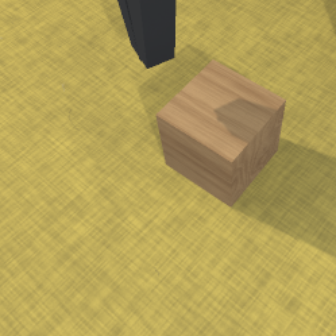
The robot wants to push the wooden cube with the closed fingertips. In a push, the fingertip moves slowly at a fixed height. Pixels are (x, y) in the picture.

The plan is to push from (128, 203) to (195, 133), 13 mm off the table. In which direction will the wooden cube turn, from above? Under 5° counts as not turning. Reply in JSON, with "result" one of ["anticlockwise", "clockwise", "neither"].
{"result": "clockwise"}
